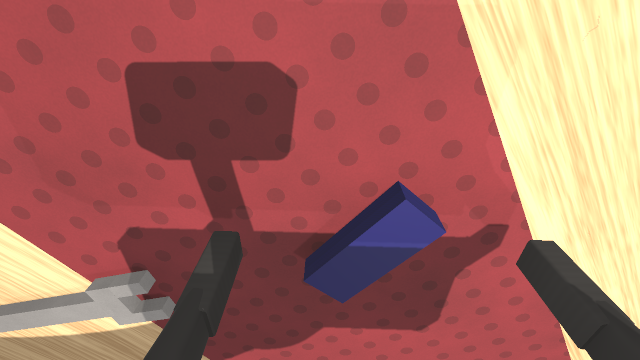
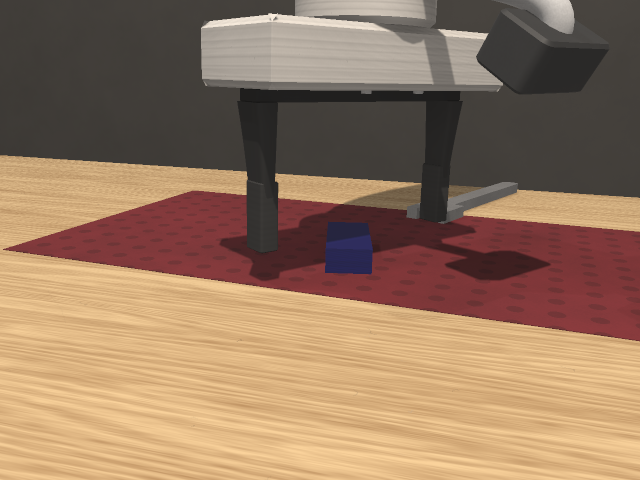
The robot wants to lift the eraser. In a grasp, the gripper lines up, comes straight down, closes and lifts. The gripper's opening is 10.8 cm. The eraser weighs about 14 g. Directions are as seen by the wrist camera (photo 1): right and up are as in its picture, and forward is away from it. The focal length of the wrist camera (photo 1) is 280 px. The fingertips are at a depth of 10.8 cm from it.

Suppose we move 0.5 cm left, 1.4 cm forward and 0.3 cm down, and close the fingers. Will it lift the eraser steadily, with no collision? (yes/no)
yes
